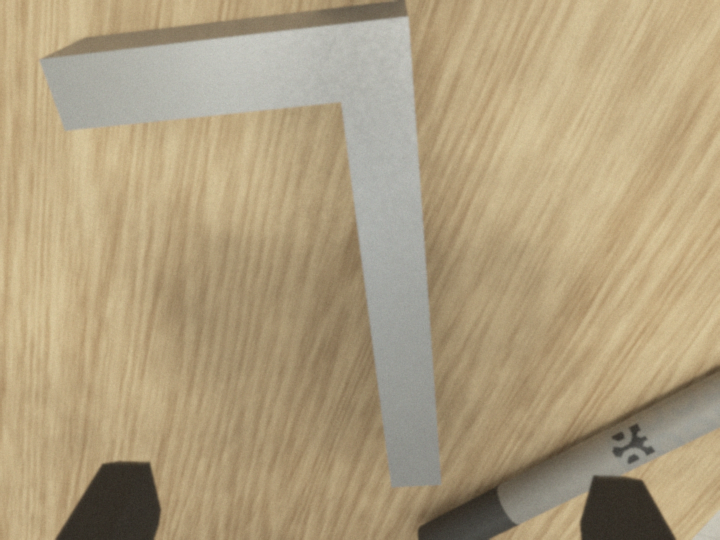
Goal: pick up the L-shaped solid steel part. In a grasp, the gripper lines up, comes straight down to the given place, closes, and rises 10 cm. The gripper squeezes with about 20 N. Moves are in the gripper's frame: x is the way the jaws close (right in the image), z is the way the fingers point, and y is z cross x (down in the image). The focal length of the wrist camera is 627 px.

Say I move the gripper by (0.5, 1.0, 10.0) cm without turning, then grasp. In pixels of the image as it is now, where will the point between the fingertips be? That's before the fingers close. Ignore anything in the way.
(390, 246)

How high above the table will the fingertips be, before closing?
0.8 cm

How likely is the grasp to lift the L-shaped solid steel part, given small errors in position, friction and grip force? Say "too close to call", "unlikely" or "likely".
likely

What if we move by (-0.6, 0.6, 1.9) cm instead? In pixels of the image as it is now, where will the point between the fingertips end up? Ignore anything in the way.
(339, 428)
